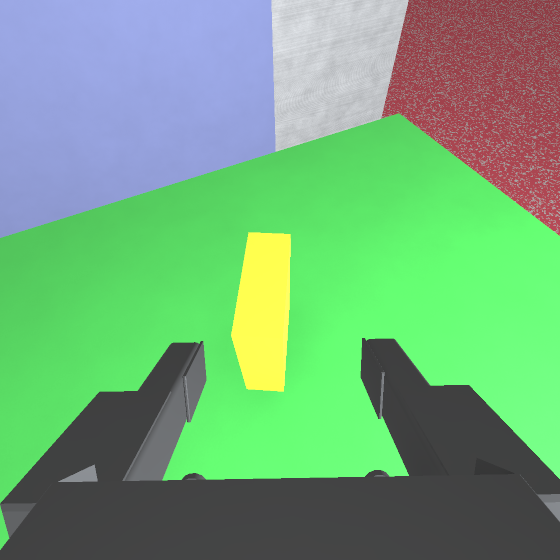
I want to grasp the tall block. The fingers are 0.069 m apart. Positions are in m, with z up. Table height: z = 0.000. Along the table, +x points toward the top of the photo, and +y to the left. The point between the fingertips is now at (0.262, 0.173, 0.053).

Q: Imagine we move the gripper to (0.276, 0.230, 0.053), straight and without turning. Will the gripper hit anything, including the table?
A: Yes.

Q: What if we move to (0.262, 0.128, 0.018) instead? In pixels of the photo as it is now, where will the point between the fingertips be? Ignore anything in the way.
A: (370, 385)
